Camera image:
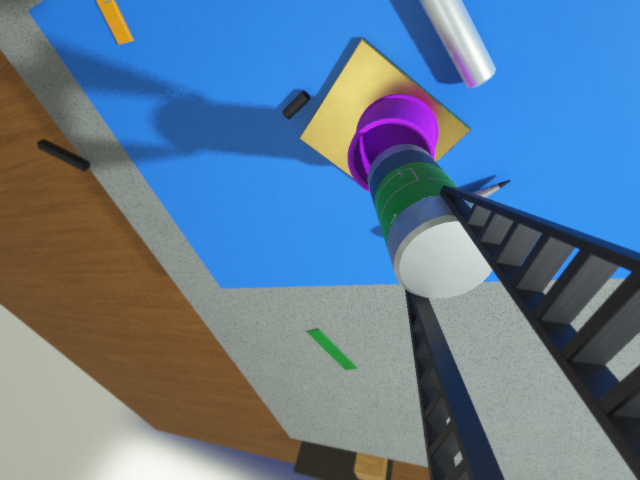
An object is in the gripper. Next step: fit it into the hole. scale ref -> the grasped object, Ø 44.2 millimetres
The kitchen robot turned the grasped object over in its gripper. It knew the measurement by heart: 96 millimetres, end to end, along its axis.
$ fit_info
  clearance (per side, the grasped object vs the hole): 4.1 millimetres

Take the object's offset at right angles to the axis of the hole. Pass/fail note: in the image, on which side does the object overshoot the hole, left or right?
Right
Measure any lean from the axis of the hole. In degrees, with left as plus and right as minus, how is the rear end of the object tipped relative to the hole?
-15.2°
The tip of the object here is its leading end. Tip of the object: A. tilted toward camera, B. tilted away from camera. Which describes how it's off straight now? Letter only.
B
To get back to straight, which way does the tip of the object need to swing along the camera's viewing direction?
Toward the camera
